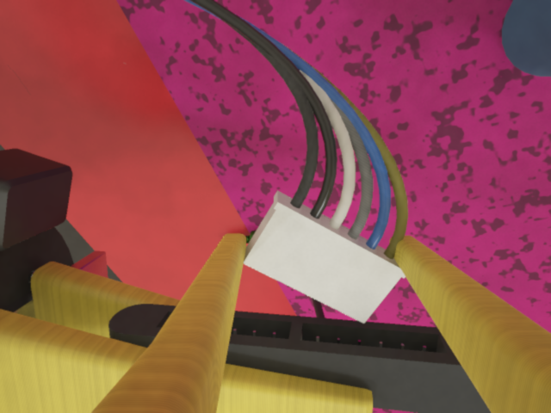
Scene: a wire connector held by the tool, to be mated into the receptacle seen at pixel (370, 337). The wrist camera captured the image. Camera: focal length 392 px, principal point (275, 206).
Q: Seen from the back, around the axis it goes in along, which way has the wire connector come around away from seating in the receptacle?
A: Counterclockwise
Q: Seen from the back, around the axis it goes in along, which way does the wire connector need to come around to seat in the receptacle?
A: Clockwise
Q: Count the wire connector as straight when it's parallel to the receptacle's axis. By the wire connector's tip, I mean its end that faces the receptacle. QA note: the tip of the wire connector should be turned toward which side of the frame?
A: Right
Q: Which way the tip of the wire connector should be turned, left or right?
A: It should be turned to the right.
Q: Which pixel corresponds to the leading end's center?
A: (304, 286)
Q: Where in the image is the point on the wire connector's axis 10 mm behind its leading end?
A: (322, 259)
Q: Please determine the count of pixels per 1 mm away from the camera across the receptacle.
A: 2.0
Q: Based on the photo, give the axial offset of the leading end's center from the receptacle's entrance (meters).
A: 0.014
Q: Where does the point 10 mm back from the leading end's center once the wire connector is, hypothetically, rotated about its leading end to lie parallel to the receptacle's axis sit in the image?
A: (305, 253)
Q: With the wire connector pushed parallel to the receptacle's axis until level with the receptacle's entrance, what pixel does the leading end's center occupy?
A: (302, 329)
